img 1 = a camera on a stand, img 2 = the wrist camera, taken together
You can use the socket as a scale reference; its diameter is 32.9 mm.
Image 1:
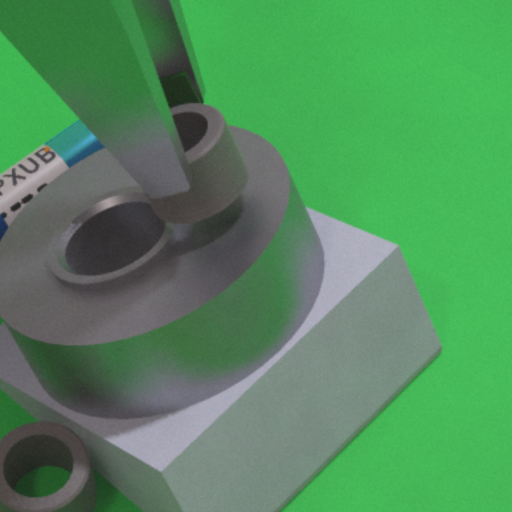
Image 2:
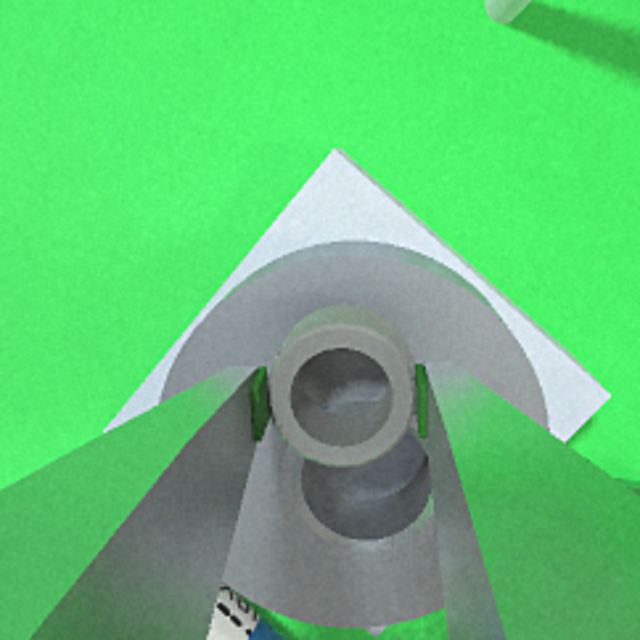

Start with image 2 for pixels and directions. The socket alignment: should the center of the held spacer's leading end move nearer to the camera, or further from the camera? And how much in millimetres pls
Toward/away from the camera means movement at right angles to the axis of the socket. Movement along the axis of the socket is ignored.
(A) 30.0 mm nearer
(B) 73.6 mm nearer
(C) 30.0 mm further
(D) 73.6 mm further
C
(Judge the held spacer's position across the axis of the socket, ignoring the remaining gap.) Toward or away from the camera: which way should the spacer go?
Away from the camera
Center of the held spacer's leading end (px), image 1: (200, 188)
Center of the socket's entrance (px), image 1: (112, 233)
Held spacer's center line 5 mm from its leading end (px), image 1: (194, 175)
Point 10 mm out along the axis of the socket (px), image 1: (99, 209)
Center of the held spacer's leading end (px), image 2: (345, 371)
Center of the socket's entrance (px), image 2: (366, 483)
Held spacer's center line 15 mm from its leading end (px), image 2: (342, 389)
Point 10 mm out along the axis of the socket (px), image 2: (366, 500)
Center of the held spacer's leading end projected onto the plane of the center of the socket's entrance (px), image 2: (346, 364)
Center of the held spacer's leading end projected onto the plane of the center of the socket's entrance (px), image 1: (207, 203)
